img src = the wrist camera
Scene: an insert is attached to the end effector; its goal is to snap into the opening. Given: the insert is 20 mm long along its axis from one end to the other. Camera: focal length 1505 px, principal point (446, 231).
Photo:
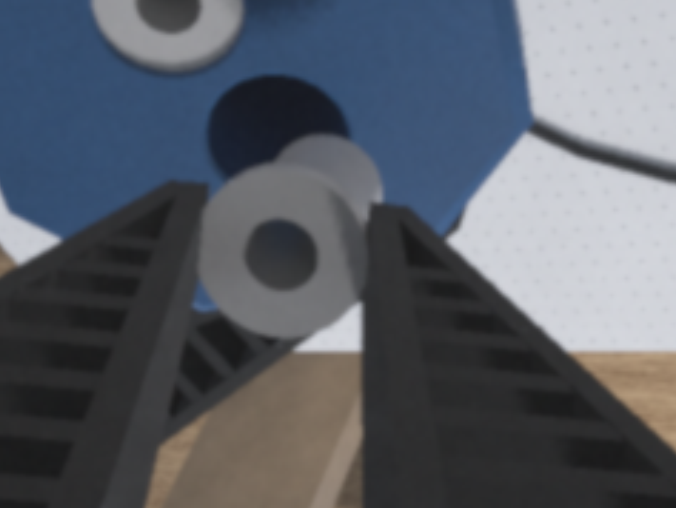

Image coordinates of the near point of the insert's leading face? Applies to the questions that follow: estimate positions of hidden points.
(335, 136)
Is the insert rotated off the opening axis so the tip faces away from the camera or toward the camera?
away
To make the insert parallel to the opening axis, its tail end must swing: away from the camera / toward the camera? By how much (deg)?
15° away
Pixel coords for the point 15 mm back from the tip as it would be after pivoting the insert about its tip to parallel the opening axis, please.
(317, 278)
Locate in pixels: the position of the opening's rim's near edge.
(284, 76)
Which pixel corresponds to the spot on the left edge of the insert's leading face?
(269, 180)
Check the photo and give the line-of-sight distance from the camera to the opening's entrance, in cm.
15.7 cm
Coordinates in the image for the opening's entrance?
(277, 139)
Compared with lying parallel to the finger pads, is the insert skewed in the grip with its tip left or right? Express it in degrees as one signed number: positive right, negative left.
10
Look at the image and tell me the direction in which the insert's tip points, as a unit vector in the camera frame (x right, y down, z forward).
[0.11, -0.30, 0.95]
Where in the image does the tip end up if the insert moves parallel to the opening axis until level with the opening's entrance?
(330, 141)
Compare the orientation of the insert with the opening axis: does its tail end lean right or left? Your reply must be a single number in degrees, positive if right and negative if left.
-10
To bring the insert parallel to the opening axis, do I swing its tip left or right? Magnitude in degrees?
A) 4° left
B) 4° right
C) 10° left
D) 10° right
C
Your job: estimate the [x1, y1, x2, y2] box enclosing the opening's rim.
[205, 76, 348, 199]
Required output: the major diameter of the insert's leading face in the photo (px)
115
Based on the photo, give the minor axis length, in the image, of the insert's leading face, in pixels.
107
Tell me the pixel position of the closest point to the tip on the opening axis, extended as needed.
(269, 187)
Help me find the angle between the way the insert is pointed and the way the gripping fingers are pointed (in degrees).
10
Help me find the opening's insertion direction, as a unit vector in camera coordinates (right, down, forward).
[-0.02, -0.55, 0.83]
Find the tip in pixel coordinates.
(325, 190)
